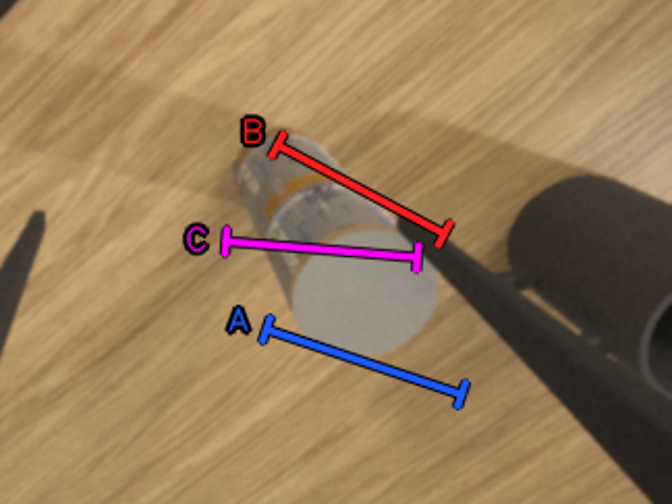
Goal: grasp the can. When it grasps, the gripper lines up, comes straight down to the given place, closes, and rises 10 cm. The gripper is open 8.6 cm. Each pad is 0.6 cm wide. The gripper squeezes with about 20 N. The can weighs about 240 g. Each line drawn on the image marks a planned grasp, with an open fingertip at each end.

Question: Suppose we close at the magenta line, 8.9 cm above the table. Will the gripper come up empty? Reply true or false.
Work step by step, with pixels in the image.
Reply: Open fingertips: [225, 241] and [417, 257]
Way in: clear.
The fingers overlap it by 4.5 cm from their tips.
Width at the pads: 5.2 cm
Once gripped, the pads press on it about 5° from head-on.
Weight: about 240 g
Center of mass: [311, 218], 0.5 cm horizontally from the middle of where it's gripped
The pads can hold that.
Answer: false
